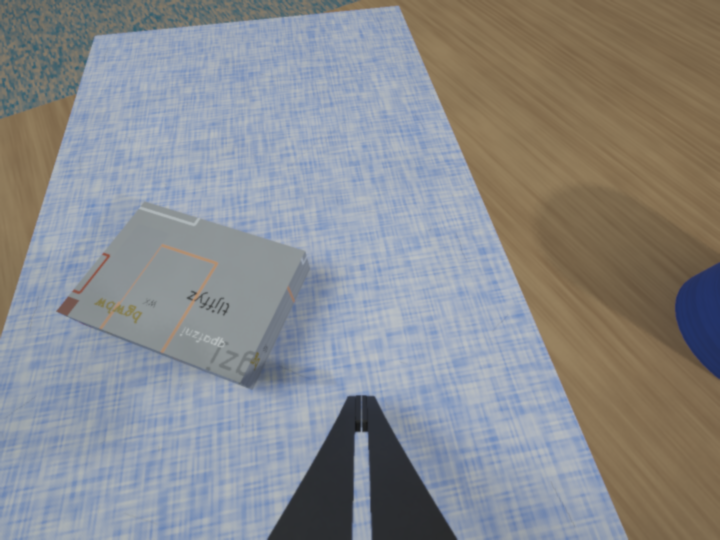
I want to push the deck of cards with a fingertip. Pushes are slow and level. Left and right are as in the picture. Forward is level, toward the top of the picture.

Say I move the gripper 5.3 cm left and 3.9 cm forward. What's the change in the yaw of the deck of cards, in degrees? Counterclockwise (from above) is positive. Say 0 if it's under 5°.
0

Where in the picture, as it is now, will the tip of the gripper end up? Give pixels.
[241, 308]
